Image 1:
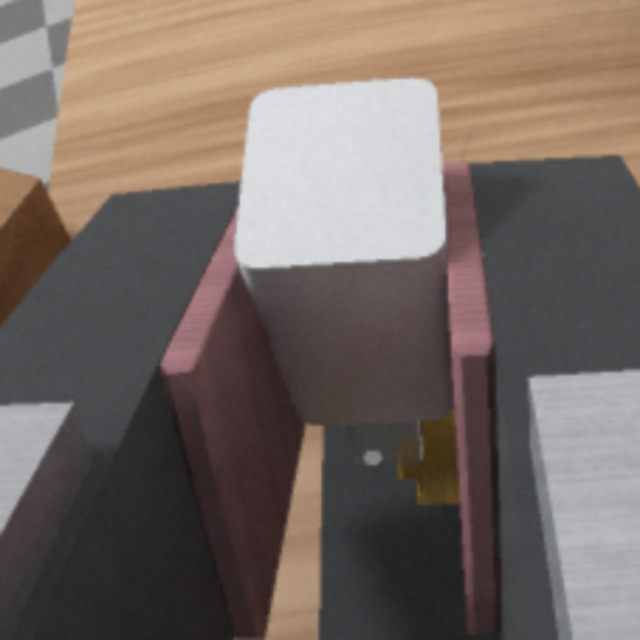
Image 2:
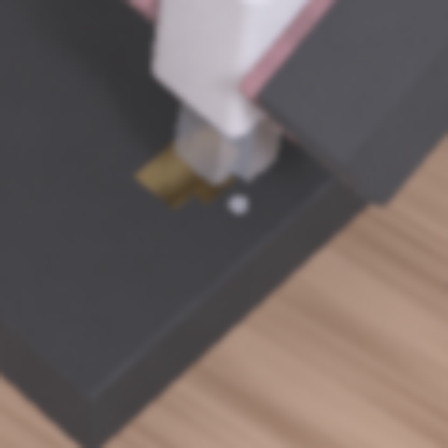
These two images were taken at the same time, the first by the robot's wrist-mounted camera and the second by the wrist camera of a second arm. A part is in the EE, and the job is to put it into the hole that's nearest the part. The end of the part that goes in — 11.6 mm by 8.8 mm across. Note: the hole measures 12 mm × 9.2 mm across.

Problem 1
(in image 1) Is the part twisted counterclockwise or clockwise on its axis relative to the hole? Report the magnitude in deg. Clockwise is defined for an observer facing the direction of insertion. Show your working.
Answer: Across its tip, its midline runs from (347, 417) to (431, 413)
Matched to the hole, that would run from (347, 417) to (431, 412)
So it's rolled about 0°
Answer: 0°

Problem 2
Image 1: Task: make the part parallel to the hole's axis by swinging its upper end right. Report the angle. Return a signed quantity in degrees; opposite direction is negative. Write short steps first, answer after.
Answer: Tip at (389, 415)
30 mm back along its center line: (355, 243)
If it were straight, that would be at (357, 223)
The difference has a component of 3.1 px left
At about 12.92 px/mm, that's 3.1 / 12.92 = 0.2 mm
Its upper end leans asin(0.2 / 30) = 0° that way
Answer: 0

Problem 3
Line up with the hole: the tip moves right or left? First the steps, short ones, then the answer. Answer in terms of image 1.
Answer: Tip at (389, 415), hole at (446, 455)
Gap along the axis ≈ 10.6 mm
Pushed straight in, it lands at (397, 461)
Its miss has a component of 49.7 px left
Scale that way ≈ 8.74 px/mm
Offset = 49.7 / 8.74 = 5.7 mm
Answer: right

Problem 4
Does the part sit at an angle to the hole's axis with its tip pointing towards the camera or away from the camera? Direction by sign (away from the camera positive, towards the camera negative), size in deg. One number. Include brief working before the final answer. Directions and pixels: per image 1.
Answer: If it were straight, the part would be seen about 30° from end-on
It's seen about 27° from end-on
Its upper end leans 30 - 27 = 3° towards the camera, so its tip points away from the camera
Answer: 3
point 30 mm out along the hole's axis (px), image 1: (435, 297)
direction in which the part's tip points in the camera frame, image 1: [0.08, 0.51, 0.86]
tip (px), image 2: (227, 143)
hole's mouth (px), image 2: (188, 164)
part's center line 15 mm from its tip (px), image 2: (239, 68)
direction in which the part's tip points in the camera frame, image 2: [-0.07, 0.54, 0.84]
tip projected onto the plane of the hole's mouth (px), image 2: (223, 189)

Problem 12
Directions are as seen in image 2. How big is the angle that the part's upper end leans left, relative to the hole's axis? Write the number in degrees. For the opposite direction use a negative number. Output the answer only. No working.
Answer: -3

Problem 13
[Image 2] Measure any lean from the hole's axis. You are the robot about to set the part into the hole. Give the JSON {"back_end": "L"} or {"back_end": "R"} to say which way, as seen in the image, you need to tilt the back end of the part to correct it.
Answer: {"back_end": "L"}
